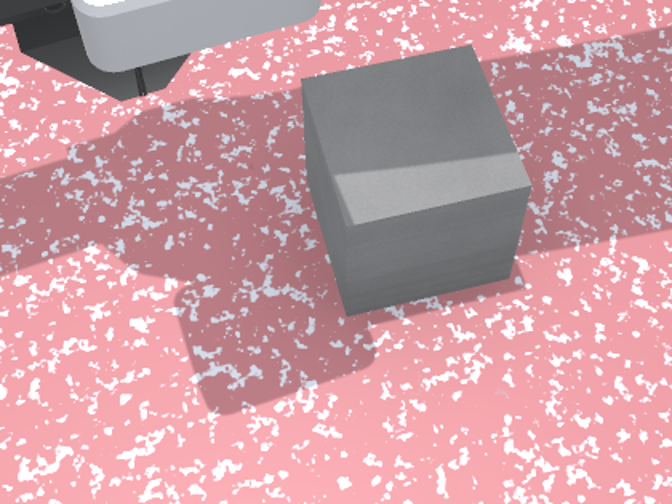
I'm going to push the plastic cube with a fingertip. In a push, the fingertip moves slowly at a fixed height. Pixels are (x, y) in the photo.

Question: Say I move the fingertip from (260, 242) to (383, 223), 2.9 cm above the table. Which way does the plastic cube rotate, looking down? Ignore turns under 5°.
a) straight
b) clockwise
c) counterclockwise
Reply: c
